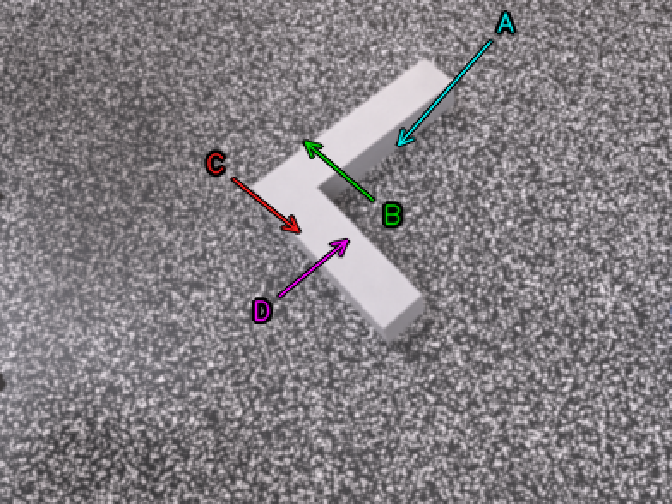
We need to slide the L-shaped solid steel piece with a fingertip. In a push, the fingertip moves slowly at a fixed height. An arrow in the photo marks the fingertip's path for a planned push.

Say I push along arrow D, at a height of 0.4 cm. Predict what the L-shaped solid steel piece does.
It slides, and turns counterclockwise by about 10° (seen from above).
